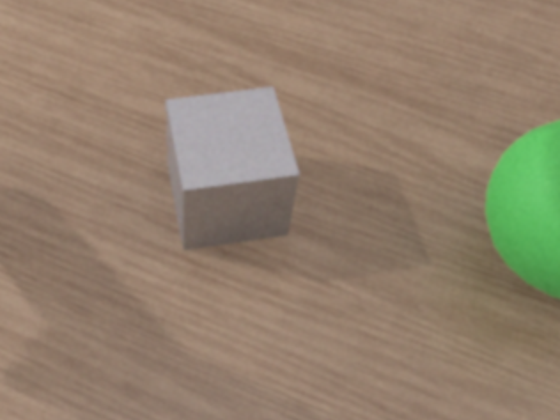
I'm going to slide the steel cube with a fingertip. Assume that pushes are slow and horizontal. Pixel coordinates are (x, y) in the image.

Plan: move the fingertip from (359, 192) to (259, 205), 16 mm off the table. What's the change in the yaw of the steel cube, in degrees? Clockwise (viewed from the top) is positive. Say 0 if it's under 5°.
46
